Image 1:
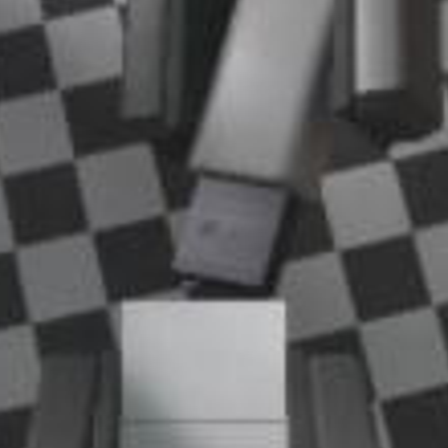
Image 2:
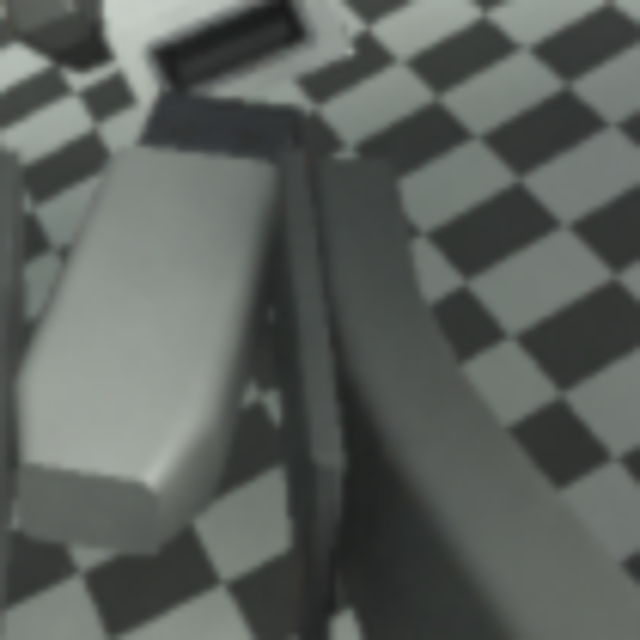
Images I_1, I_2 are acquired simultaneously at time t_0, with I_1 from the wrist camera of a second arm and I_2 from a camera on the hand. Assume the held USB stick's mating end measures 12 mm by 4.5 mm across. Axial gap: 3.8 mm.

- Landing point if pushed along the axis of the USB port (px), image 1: [222, 317]
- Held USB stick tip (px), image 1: [222, 284]
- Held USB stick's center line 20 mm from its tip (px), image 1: [269, 126]
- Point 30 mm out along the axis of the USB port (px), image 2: [258, 234]
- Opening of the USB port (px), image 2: [230, 44]
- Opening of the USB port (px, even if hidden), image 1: [203, 310]

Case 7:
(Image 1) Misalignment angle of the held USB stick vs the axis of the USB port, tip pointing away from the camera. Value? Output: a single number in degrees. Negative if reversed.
+0.7
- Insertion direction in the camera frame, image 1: [0.00, 0.95, -0.31]

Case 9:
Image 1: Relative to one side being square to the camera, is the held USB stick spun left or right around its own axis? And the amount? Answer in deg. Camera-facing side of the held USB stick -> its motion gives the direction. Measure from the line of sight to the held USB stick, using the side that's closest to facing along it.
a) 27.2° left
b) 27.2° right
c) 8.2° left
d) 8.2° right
a
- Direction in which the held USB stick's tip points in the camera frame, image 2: [0.25, -0.46, 0.86]

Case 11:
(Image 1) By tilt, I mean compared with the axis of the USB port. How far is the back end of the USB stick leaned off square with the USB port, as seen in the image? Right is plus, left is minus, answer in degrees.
16.4°

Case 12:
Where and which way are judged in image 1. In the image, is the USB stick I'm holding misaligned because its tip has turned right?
No

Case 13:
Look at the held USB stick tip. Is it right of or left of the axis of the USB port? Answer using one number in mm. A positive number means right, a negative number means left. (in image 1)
+2.1
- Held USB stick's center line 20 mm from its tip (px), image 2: [176, 267]
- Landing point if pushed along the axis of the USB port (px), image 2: [227, 97]
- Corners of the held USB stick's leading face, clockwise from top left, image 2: [158, 87], [304, 104], [302, 150], [158, 133]

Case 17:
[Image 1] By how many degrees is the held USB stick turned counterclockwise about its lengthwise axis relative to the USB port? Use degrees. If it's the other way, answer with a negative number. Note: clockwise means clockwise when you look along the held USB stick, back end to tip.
-24.6

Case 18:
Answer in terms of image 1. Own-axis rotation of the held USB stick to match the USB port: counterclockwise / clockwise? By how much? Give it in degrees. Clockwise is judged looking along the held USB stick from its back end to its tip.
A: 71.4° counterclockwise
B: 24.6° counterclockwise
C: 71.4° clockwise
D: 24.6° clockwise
B

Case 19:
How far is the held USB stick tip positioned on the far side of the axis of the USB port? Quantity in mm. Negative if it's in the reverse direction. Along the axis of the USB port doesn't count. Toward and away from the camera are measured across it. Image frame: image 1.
+4.3

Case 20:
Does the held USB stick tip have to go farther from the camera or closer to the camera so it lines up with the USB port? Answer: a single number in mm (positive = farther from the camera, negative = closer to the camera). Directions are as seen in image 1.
-4.3
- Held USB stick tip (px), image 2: [230, 119]
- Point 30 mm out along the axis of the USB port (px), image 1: [203, 58]
